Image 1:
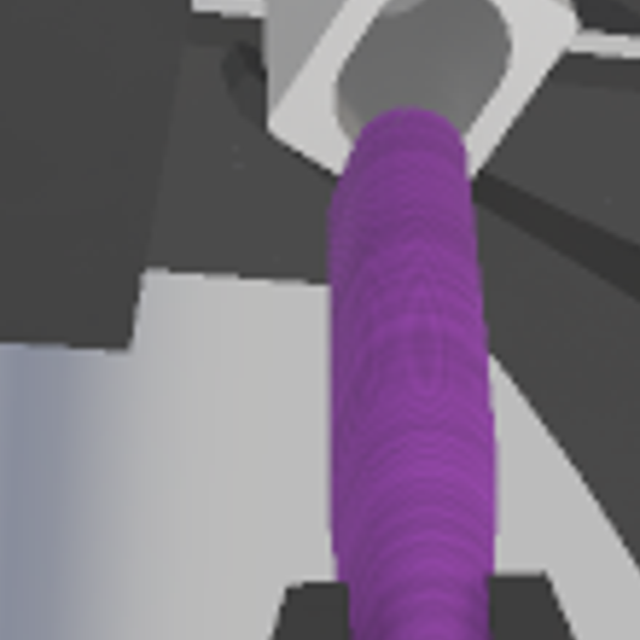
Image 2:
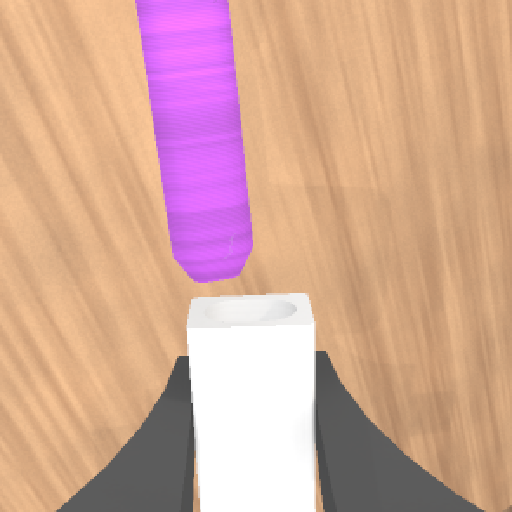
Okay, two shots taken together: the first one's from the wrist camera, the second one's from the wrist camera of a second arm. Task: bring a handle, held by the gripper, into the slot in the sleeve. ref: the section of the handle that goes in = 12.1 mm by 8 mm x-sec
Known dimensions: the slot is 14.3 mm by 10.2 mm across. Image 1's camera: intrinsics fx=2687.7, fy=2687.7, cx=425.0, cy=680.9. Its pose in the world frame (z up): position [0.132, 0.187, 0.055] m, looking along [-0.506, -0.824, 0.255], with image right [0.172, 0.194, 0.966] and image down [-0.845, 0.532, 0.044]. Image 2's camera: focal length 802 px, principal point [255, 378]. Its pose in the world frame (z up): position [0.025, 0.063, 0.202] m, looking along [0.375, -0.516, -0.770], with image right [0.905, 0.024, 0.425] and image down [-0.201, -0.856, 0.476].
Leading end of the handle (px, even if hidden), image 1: [396, 165]
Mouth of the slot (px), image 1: [422, 74]
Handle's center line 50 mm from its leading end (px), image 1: [415, 546]
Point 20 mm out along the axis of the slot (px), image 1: [441, 177]
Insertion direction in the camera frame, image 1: [-0.06, -0.52, 0.85]
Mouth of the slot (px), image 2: [250, 310]
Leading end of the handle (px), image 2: [216, 276]
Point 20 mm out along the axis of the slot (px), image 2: [245, 178]
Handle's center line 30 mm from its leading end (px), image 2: [189, 62]
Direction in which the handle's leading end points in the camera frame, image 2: [0.10, 0.91, 0.41]
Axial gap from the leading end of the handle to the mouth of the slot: 0.6 cm
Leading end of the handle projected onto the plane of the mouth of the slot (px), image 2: [218, 312]
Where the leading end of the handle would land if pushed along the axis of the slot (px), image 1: [392, 135]
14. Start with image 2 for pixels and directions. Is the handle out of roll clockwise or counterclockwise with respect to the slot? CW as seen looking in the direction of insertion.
Counterclockwise
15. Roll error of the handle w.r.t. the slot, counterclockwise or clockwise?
Counterclockwise
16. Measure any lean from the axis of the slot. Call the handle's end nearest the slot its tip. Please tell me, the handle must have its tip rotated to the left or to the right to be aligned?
To the left.
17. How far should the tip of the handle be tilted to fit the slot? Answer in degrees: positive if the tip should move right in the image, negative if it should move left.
-4°
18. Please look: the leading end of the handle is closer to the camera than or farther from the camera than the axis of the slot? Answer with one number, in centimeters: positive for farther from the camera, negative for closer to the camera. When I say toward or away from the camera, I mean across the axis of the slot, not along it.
-0.1
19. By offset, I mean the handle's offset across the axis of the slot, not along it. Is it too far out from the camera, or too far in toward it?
Too far in toward the camera, 1 mm.
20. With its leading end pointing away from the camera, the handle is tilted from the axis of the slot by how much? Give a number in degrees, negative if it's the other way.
0
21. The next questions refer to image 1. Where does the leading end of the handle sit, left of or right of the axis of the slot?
Left
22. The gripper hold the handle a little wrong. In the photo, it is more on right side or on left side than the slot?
Left side
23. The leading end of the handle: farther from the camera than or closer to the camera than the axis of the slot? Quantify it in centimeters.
Farther, 0.4 cm
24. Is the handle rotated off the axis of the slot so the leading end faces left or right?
Right
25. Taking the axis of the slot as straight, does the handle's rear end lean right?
No
